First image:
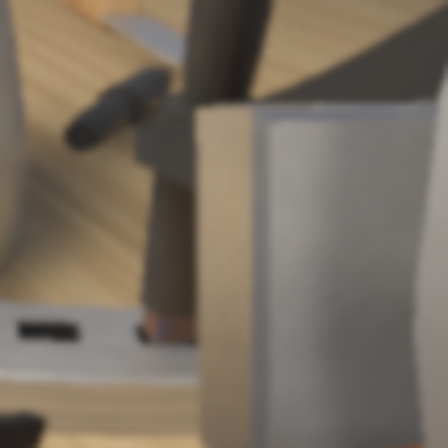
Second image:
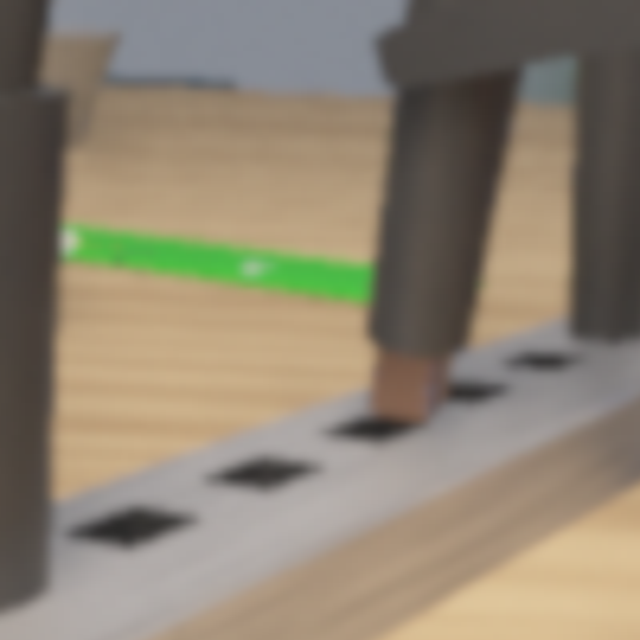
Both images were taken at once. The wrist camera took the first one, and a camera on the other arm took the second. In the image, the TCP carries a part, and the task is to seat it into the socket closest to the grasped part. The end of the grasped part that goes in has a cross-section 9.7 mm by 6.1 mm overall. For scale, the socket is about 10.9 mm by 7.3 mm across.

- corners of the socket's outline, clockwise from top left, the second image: (313, 434), (367, 413), (433, 423), (381, 445)
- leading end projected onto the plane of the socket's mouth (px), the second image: (406, 433)
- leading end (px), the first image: (172, 331)
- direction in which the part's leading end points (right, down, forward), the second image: [-0.19, 0.95, 0.25]
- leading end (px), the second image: (407, 406)
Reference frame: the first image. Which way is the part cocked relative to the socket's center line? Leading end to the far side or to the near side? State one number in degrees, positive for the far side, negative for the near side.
7
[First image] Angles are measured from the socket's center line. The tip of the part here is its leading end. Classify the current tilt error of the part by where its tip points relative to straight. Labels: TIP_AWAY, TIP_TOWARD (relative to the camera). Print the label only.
TIP_AWAY
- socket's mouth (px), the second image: (374, 428)
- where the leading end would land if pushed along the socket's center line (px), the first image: (170, 345)
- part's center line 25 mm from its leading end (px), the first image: (196, 202)
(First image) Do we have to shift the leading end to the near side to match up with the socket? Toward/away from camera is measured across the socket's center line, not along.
no
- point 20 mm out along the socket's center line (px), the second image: (382, 221)
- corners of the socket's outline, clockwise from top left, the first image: (132, 323), (193, 325), (202, 346), (138, 345)
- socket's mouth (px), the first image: (167, 335)
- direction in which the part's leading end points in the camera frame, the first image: [-0.13, 0.91, 0.40]
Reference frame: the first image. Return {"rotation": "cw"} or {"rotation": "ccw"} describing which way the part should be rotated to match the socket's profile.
{"rotation": "cw"}
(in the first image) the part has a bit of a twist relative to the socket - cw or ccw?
ccw
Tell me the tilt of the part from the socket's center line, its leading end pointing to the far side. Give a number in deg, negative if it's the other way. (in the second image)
3
